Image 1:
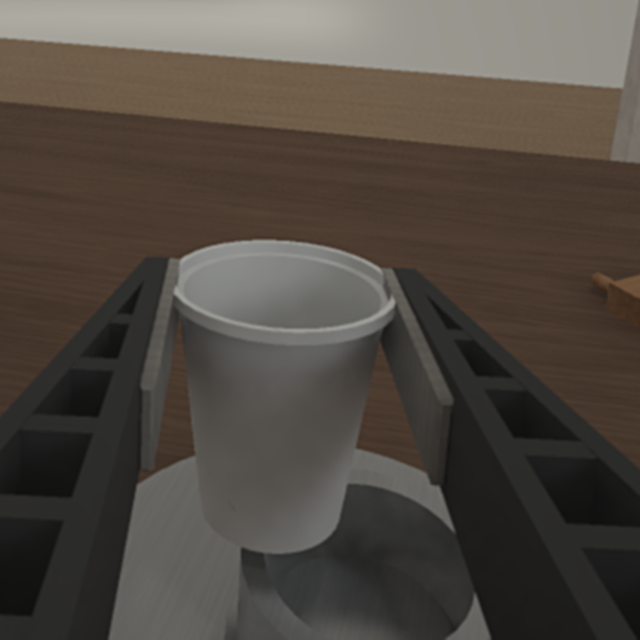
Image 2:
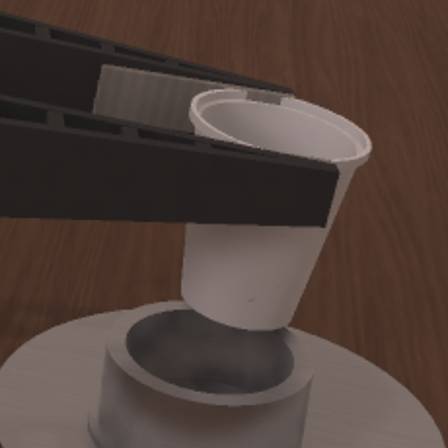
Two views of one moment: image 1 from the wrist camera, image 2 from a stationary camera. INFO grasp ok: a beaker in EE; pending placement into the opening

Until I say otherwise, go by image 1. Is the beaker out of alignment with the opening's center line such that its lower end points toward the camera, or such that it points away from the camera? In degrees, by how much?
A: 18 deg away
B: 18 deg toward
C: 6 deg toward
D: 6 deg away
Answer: C
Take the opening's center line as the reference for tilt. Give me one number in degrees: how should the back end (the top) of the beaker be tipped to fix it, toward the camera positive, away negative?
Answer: +6°
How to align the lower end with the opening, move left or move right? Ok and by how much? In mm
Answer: 17 mm right
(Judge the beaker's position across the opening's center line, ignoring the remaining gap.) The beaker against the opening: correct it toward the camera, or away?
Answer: toward the camera
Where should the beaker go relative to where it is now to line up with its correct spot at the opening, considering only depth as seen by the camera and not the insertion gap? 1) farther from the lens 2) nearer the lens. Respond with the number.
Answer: 2
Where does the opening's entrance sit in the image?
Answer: (367,558)
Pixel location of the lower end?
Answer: (269,503)
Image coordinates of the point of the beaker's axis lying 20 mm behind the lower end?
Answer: (275,398)
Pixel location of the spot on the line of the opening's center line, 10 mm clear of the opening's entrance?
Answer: (373,508)
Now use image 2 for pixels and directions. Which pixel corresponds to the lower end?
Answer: (236,301)
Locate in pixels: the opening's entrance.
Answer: (209,349)
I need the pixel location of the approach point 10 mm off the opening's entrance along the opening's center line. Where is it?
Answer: (215,305)
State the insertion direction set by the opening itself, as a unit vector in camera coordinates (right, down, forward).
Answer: [-0.09, 0.95, 0.31]
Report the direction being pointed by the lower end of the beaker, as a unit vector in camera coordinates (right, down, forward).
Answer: [-0.18, 0.94, 0.30]
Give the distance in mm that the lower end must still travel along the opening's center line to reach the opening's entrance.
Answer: 3 mm
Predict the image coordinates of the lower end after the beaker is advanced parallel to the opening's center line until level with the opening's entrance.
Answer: (234,313)
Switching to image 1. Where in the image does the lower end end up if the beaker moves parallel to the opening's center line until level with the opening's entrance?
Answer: (269,517)
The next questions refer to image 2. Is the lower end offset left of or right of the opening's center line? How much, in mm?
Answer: 4 mm right
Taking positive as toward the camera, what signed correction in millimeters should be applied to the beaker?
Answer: +17 mm
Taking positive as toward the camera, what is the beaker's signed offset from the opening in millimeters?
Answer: -17 mm
